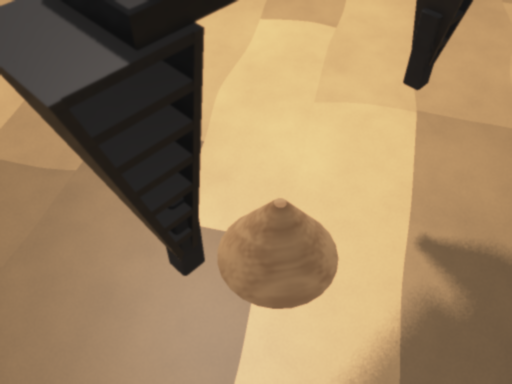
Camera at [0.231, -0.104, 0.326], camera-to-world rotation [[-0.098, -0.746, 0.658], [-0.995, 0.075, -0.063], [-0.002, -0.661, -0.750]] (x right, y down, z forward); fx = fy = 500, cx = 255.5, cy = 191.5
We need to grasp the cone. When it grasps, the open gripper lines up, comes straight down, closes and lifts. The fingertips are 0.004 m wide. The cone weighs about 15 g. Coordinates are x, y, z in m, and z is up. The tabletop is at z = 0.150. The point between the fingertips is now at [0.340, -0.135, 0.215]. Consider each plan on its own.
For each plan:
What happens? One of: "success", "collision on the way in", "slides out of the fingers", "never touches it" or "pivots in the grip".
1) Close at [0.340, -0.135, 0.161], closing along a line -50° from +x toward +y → slides out of the fingers
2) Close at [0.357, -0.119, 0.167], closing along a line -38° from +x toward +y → slides out of the fingers
